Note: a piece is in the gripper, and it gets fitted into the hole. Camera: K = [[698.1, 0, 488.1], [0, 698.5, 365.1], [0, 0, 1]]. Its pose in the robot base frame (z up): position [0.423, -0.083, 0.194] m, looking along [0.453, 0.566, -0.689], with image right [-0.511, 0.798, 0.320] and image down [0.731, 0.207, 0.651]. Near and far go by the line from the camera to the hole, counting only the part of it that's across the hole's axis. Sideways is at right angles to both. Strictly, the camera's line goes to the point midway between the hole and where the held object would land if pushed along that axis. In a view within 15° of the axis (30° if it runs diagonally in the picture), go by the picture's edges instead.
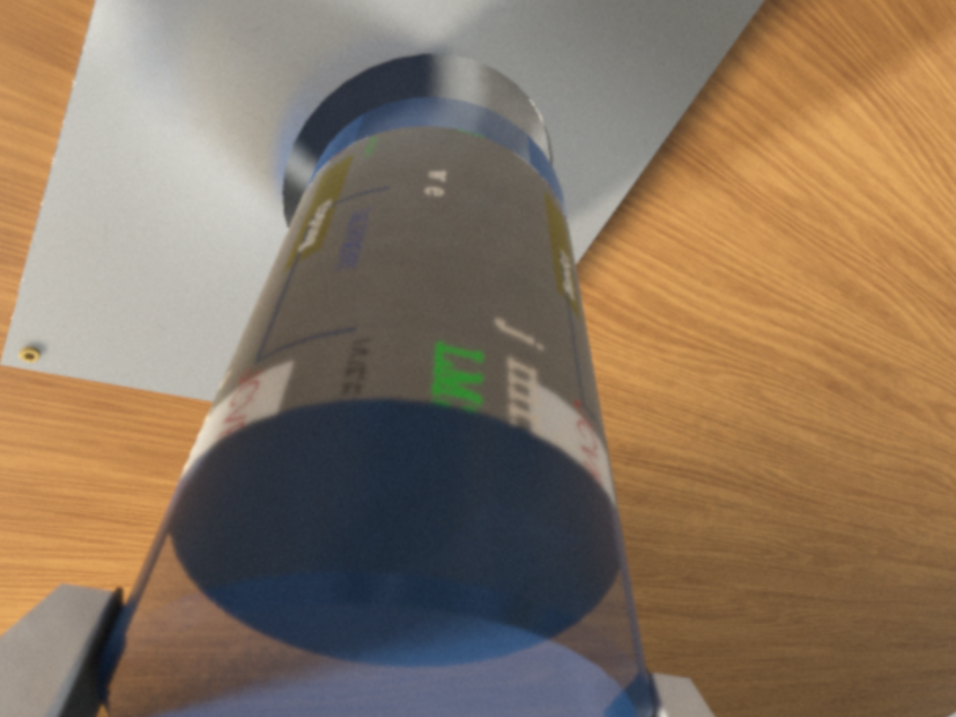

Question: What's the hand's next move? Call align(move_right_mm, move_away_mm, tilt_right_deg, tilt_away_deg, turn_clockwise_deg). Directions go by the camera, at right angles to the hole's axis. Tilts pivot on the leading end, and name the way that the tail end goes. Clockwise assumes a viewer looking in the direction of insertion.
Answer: align(0.2, -0.9, 16, 10, 0)
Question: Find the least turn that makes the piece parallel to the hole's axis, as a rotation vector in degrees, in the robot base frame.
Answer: [-17, -8, 0]
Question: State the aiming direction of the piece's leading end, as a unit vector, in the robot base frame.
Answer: [-0.13, 0.30, -0.95]
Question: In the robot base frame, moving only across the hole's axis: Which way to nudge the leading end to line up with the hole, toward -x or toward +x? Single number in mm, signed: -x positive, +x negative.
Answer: 0.7
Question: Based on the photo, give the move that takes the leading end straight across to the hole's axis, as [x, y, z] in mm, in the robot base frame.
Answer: [-0.7, -0.6, 0.0]
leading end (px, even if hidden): (437, 222)
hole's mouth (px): (425, 197)
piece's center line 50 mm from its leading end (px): (423, 347)
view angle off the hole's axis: 32.1 deg
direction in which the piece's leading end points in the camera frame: [0.00, -0.65, 0.76]
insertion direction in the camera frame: [-0.32, -0.65, 0.69]
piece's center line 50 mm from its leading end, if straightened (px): (504, 348)
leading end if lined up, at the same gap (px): (437, 219)
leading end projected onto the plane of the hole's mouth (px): (426, 200)
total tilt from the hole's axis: 18.9 deg
